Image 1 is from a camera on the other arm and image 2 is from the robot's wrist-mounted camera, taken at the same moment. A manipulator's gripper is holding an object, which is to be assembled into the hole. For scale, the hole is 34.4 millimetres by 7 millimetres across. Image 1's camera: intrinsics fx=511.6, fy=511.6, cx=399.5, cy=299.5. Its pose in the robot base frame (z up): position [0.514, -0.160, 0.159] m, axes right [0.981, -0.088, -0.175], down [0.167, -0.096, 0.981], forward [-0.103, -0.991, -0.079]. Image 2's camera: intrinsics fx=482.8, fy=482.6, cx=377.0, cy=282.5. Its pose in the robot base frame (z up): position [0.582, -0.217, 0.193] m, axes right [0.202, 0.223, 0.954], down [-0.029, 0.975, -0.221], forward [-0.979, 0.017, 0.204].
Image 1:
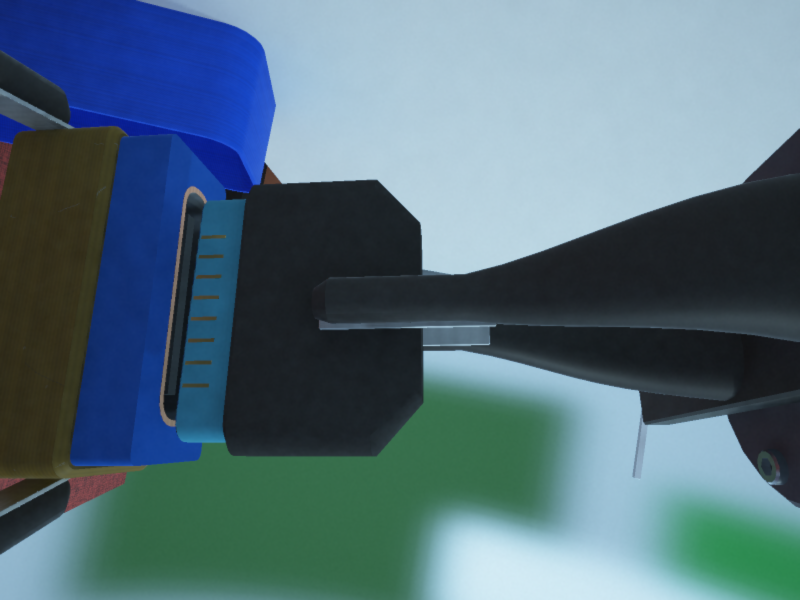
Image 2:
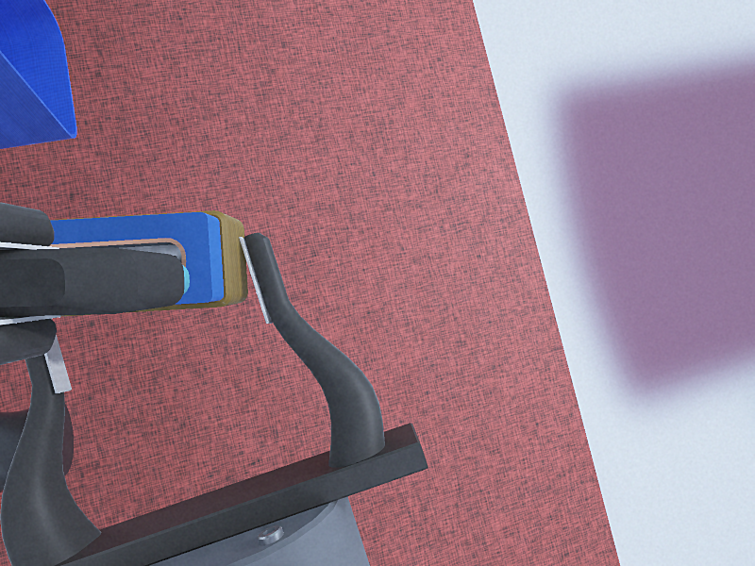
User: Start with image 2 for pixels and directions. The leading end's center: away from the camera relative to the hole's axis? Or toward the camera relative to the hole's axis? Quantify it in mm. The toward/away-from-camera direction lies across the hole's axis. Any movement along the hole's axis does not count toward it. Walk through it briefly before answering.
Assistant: Image 2: leading end at [101, 281], hole at [96, 263]
Image 1: leading end at [200, 315], hole at [187, 301]
Let g be the gap along the axis, d the offset away from image 2's camera, and s the offset downward in image 2
s ≈ 3.6 mm
In image 2 it looks -1.0 mm out along the axis: 0.49 g + 0.87 d - 0.03 s = -1.0
In image 1 it looks 1.6 mm out along the axis: 0.89 g + 0.16 d - 0.44 s = 1.6
Solving: g = 4.2 mm, d = -3.4 mm
Answer: toward, 3.4 mm
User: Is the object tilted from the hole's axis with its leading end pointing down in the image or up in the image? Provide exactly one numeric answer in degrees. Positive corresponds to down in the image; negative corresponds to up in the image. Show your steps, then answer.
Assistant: Leading end at [101, 281]
20 mm back along its center line: [28, 282]
If it were straight, that would be at [28, 282]
The difference has a component of 0.0 px up in the image
At about 6.54 px/mm, that's 0.0 / 6.54 = 0.0 mm
Its back end leans asin(0.0 / 20) = 0° that way
Answer: 0
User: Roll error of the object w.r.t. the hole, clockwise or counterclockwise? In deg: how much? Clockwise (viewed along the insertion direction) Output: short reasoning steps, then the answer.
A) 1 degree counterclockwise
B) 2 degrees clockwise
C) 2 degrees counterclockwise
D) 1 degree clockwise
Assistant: Across its leading end, its midline runs from [101, 264] to [102, 298]
Matched to the hole, that would run from [100, 264] to [102, 298]
So it's rolled about 2° clockwise
Answer: B
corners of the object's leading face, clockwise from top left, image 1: [203, 194], [223, 215], [197, 442], [171, 440]
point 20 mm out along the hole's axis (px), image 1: [319, 298]
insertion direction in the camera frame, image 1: [-1.00, 0.02, 0.09]
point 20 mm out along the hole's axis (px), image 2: [26, 260]
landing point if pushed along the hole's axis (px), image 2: [113, 281]
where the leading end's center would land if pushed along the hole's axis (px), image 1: [171, 315]
